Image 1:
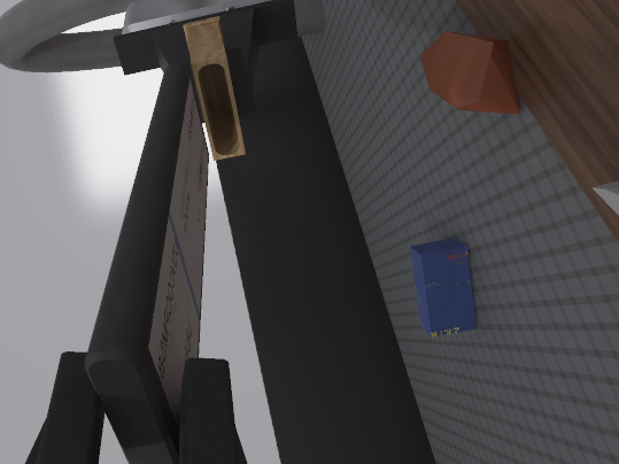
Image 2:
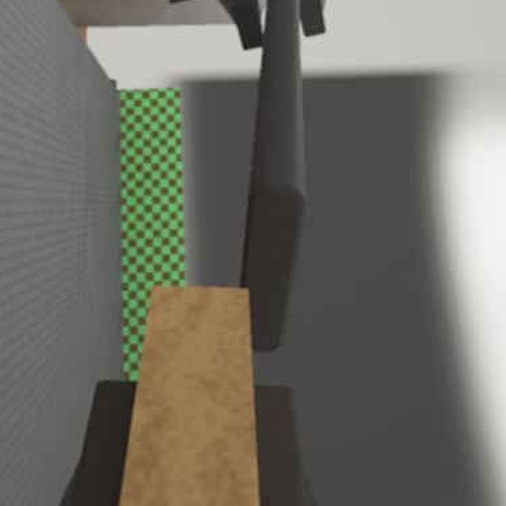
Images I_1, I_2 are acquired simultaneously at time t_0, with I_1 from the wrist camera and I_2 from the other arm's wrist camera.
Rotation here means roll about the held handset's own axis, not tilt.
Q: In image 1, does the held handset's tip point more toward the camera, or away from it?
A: away
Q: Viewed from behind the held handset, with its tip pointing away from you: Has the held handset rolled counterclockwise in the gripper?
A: yes
